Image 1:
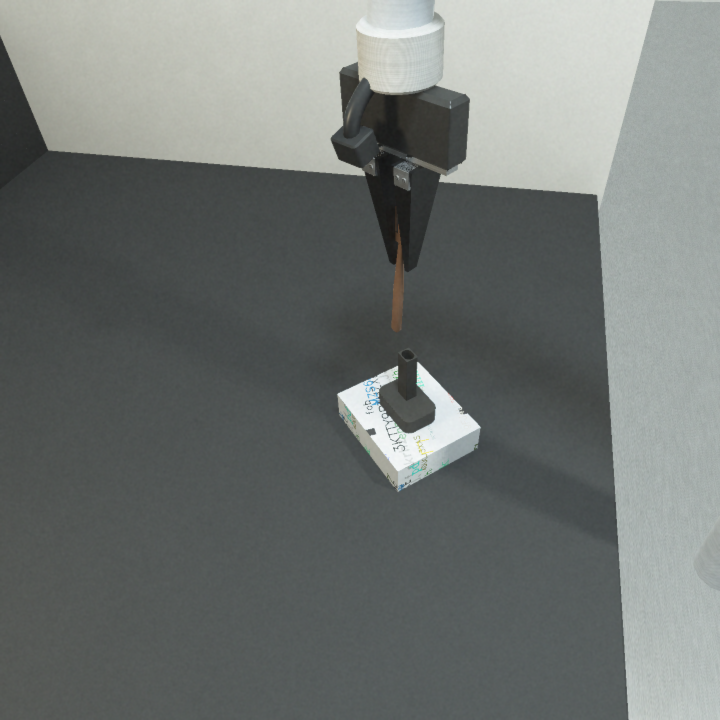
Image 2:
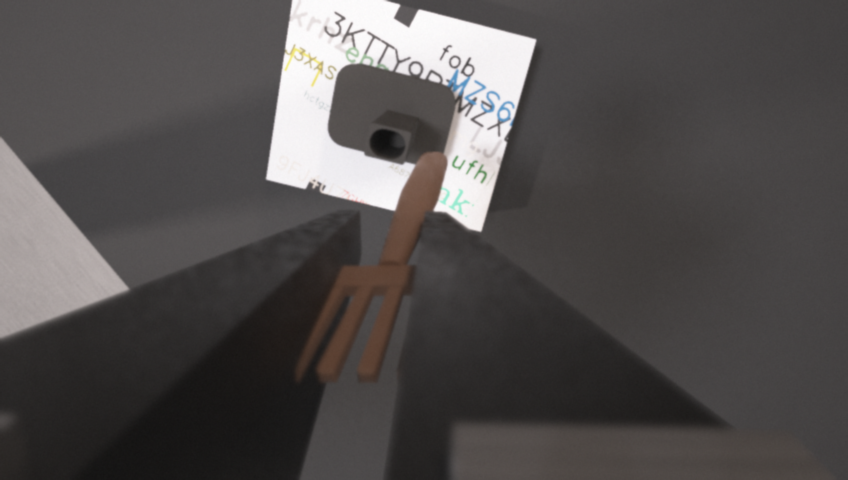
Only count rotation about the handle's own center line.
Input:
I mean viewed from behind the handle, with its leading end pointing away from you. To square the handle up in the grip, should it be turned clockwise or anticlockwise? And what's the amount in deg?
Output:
3° clockwise
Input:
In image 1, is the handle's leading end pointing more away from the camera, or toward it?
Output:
Away
